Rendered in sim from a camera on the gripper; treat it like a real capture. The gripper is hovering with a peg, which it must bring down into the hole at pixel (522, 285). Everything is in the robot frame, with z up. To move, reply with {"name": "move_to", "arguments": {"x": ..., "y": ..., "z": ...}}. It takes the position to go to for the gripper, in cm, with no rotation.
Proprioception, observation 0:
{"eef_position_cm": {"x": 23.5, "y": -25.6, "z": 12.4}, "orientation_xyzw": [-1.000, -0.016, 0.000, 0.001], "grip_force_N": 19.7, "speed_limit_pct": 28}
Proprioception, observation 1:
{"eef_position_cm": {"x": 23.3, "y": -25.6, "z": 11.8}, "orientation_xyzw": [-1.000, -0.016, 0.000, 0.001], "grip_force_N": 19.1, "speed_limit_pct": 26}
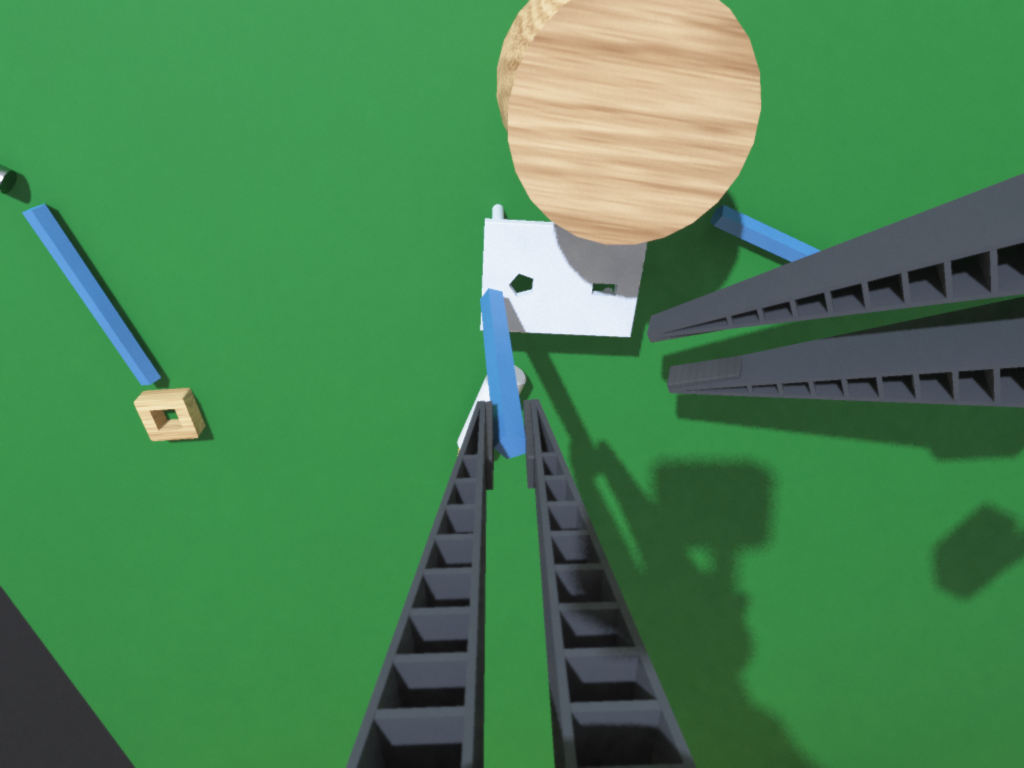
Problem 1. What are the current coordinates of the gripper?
{"x": 23.3, "y": -25.6, "z": 11.8}

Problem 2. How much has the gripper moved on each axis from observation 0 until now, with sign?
{"x": -0.2, "y": 0.0, "z": -0.6}

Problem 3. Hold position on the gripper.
{"name": "move_to", "arguments": {"x": 23.3, "y": -25.6, "z": 11.8}}
